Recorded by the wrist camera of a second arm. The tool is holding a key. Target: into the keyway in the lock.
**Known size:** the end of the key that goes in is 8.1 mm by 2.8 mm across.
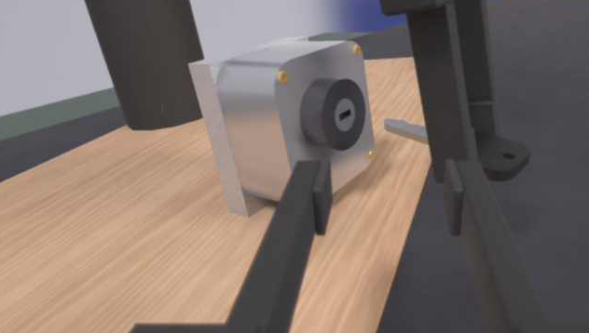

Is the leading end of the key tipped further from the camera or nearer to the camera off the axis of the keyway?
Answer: further
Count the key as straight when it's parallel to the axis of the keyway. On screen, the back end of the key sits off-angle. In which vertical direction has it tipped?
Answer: Down
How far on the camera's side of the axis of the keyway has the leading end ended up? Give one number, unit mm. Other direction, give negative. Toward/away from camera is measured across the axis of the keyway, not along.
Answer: +4
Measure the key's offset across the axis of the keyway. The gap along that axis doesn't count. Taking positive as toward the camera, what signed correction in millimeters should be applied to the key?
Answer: -4 mm
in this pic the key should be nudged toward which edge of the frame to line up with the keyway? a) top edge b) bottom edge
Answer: a
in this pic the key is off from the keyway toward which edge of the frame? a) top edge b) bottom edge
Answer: b
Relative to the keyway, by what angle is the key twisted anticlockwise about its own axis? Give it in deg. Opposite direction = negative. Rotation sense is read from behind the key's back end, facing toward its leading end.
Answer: 0
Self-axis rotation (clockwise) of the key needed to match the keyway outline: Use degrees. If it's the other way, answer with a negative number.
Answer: 0
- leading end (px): [386, 122]
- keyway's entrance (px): [345, 114]
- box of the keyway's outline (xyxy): [338, 108, 351, 121]
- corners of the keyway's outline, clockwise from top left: [338, 114], [350, 108], [351, 115], [339, 121]
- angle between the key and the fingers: 103 degrees
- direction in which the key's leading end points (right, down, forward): [-0.79, -0.27, 0.56]
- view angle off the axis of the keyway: 53 degrees
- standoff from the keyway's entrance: 23 mm
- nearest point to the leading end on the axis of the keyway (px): [391, 119]
